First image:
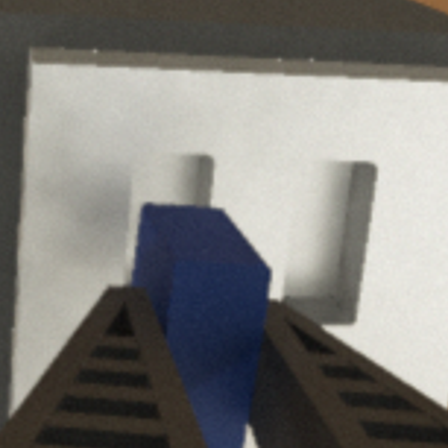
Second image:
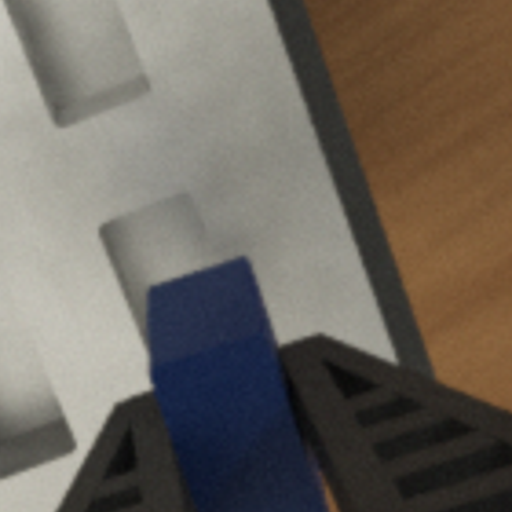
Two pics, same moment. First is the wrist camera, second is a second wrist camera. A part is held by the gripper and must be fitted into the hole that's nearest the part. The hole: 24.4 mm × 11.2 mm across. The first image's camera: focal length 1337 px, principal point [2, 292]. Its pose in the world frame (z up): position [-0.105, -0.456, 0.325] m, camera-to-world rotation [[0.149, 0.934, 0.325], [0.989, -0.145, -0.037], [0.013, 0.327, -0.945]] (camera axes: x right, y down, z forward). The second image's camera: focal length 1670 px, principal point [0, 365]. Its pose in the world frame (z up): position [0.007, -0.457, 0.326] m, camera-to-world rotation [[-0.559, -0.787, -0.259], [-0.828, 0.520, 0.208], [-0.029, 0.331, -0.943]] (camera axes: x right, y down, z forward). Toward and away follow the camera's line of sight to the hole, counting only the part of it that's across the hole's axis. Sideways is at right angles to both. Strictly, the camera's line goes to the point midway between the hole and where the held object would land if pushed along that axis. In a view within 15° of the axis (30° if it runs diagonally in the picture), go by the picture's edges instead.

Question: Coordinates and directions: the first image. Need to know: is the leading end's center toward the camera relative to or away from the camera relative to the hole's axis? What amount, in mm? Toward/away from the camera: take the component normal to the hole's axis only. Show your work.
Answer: The first image: leading end at [171, 297], hole at [167, 237]
The second image: leading end at [233, 380], hole at [181, 305]
Let g be the gap along the axis, d the offset away from the first image's camera, and s the offset to the right in the first image
s ≈ -2.6 mm
In the first image it looks 6.8 mm out along the axis: 0.32 g + 0.95 d + 0.02 s = 6.8
In the second image it looks 8.3 mm out along the axis: 0.31 g - 0.79 d + 0.53 s = 8.3
Solving: g = 26.7 mm, d = -1.8 mm
Answer: toward, 1.8 mm
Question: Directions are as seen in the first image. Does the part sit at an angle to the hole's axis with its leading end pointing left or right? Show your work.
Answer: Leading end at [171, 297]
20 mm back along its center line: [205, 360]
If it were straight, that would be at [195, 359]
The difference has a component of 8.4 px right
At about 9.41 px/mm, that's 8.4 / 9.41 = 0.9 mm
Its tail end leans asin(0.9 / 20) = 3° that way, so its leading end points left
Answer: left
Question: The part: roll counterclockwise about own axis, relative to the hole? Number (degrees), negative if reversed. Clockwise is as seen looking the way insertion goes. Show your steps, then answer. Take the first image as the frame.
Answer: Across its leading end, its midline runs from [129, 295] to [212, 300]
Matched to the hole, that would run from [128, 296] to [212, 299]
So it's rolled about 2° clockwise
Answer: -2
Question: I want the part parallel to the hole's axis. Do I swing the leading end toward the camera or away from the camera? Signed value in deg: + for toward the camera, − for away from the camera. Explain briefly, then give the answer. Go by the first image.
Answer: If it were straight, the part would be seen about 21° from end-on
It's seen about 22° from end-on
Its tail end leans 22 - 21 = 1° away from the camera, so its leading end points toward the camera
Answer: -1
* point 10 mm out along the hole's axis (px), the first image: [177, 259]
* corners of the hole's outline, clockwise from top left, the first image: [134, 151], [216, 154], [199, 320], [120, 317]
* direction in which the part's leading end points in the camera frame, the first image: [-0.06, -0.33, 0.94]
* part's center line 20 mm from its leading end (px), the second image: [245, 462]
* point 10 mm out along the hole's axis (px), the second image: [188, 332]
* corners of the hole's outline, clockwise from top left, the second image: [95, 226], [190, 188], [265, 381], [172, 416]
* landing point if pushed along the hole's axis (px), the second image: [208, 298]
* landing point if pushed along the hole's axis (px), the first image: [145, 234]
